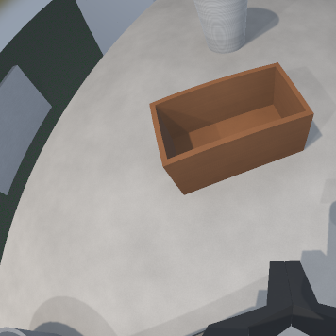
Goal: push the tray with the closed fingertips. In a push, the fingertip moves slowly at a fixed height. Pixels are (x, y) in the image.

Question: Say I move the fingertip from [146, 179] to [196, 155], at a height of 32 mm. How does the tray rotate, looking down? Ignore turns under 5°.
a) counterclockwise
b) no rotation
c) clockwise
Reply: a
